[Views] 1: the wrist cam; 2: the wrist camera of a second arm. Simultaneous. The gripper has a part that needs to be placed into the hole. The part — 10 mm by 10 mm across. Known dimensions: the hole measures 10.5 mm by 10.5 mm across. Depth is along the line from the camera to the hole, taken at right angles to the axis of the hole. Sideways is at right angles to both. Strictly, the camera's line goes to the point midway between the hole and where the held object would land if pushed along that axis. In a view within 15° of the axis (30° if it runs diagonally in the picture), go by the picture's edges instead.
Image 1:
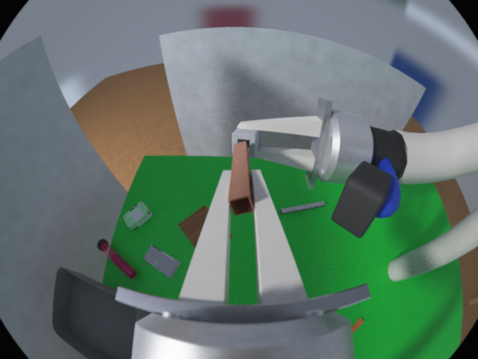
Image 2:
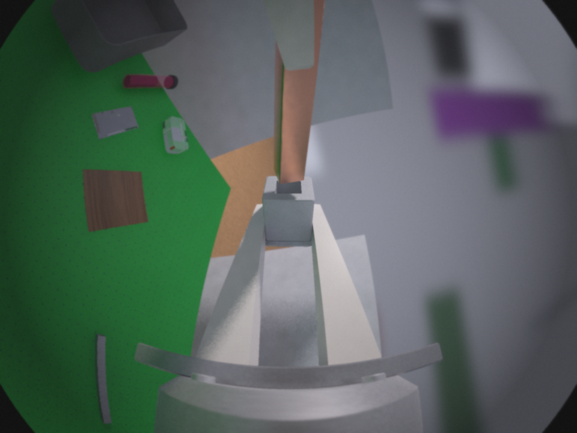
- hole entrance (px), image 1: x=243, y=145
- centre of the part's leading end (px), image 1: x=241, y=147
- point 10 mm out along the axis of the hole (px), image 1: x=240, y=150
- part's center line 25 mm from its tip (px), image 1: x=241, y=161
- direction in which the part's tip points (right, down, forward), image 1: [0.01, -0.53, 0.85]
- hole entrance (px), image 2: x=288, y=186
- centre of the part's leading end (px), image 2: x=288, y=173
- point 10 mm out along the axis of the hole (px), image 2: x=288, y=164
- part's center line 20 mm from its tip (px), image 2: x=291, y=129
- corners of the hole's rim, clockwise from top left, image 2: x=276, y=180, x=300, y=181, x=301, y=193, x=274, y=193
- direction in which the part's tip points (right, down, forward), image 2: [-0.05, 0.62, 0.78]
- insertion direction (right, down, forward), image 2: [0.00, 0.79, 0.62]
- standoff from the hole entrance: 6 mm
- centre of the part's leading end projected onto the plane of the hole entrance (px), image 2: x=288, y=186
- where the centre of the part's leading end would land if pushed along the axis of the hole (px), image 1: x=243, y=145
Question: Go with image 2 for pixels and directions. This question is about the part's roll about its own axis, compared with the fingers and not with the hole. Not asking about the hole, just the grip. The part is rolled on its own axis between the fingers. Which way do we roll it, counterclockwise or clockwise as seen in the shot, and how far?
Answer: Clockwise, 15.5°
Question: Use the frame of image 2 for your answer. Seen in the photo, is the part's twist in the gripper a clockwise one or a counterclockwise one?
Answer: It's a counterclockwise twist.
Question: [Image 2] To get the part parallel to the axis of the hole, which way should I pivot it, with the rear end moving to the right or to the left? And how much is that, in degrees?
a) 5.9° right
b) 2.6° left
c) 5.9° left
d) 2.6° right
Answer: b
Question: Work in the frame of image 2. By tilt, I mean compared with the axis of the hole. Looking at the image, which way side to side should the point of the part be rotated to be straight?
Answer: Right
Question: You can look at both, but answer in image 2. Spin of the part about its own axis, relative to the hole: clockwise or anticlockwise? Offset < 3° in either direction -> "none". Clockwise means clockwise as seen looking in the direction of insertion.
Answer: anticlockwise
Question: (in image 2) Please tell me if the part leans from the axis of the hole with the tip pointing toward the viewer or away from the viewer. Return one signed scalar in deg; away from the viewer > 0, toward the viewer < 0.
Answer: 13.7
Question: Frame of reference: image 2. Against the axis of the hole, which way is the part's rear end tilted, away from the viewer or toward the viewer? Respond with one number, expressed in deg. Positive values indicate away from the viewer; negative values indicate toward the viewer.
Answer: -13.7
